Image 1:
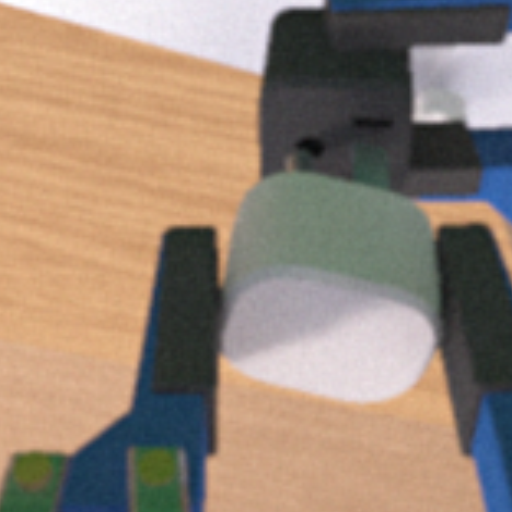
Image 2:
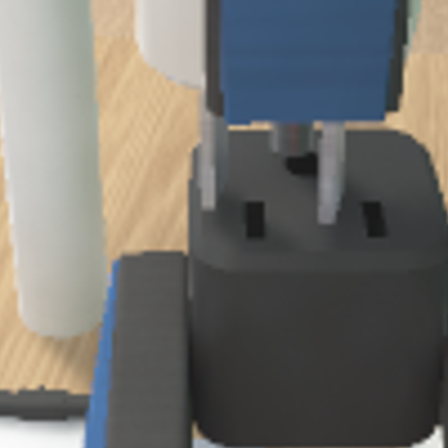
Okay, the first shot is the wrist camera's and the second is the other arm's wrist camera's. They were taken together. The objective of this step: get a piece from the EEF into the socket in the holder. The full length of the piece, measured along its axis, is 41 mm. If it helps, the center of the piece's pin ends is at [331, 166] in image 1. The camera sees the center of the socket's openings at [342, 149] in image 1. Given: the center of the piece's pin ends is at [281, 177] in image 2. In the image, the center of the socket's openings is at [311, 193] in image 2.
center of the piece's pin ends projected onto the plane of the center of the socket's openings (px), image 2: [281, 184]
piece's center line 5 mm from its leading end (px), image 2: [282, 138]
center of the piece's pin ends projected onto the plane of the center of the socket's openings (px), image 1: [331, 162]
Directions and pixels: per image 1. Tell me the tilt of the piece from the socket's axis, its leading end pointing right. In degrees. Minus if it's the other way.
0
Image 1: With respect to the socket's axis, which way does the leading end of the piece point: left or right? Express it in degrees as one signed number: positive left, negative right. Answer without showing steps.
0
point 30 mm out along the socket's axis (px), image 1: [339, 268]
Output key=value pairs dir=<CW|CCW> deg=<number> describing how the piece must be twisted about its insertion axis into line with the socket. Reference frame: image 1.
dir=CCW deg=14
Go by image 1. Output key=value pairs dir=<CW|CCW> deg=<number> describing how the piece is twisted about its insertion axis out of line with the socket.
dir=CW deg=14
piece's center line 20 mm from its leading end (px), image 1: [329, 242]
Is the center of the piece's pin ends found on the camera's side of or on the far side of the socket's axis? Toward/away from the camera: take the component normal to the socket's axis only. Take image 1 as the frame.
far side
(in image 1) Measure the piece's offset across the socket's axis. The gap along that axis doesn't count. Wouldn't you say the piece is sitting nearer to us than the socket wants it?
No
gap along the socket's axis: 1 mm
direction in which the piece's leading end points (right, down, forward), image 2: [0.02, 0.87, 0.49]
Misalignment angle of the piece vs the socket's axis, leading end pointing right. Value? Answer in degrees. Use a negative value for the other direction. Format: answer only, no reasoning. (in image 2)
0
